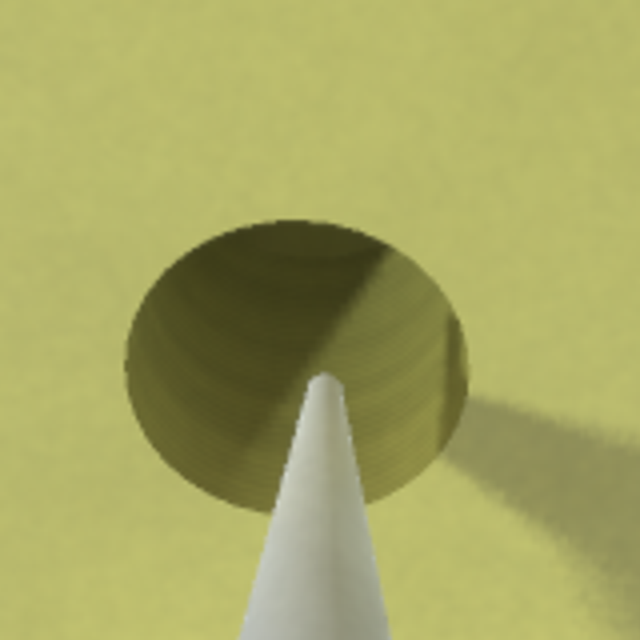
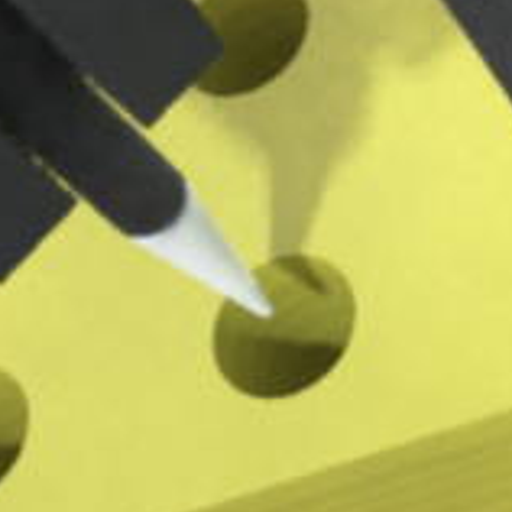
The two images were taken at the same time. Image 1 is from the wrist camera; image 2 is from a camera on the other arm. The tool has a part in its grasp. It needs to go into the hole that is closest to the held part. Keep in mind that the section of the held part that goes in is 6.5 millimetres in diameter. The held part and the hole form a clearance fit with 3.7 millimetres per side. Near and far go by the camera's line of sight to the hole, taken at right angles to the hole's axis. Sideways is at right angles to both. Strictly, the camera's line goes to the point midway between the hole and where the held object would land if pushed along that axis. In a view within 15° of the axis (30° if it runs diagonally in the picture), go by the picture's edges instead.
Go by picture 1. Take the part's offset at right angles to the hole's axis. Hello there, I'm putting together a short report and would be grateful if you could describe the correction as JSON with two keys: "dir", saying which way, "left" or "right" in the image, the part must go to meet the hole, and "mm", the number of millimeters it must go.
{"dir": "left", "mm": 1.1}
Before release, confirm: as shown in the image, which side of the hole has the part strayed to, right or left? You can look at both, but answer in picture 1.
Right
